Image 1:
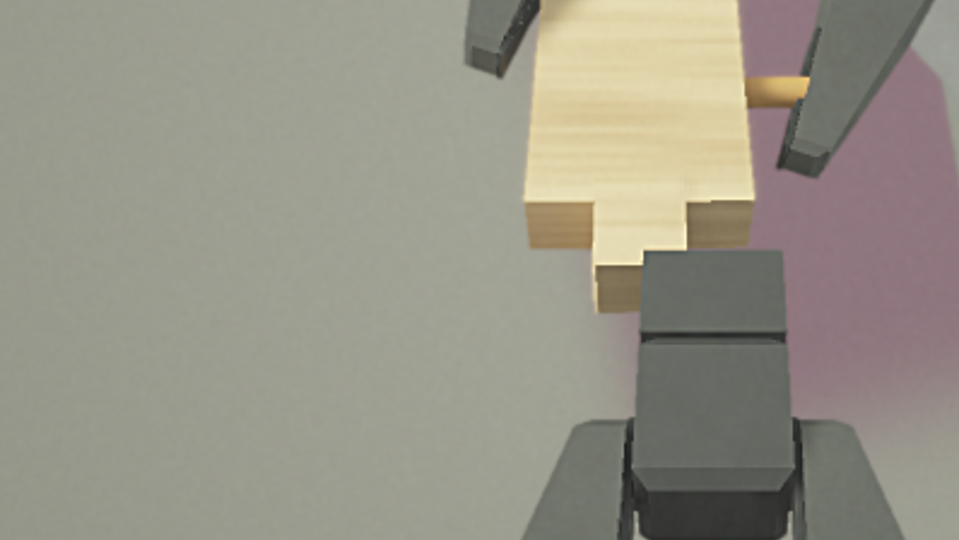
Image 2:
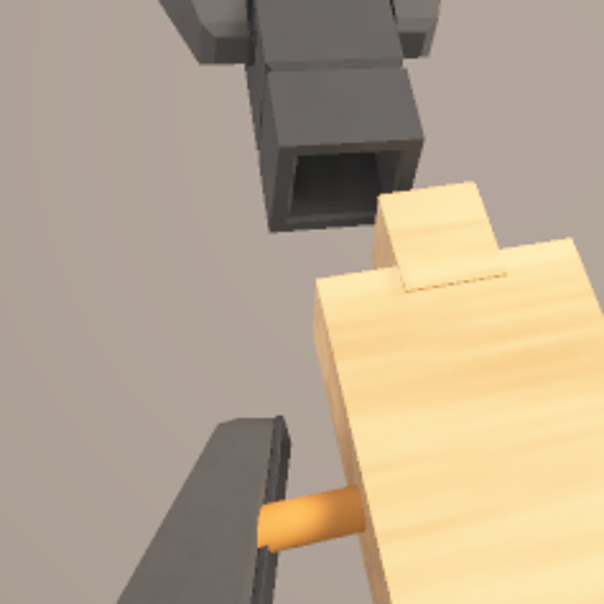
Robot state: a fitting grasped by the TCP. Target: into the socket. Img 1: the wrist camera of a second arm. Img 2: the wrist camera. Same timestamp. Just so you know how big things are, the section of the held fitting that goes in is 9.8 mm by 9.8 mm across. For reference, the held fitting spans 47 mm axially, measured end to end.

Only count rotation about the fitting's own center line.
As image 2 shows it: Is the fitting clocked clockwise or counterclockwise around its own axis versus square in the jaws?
clockwise

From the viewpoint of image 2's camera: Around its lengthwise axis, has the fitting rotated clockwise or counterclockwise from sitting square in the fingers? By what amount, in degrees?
clockwise, 9 degrees

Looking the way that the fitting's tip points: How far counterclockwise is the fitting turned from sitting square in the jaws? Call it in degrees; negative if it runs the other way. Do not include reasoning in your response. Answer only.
-9
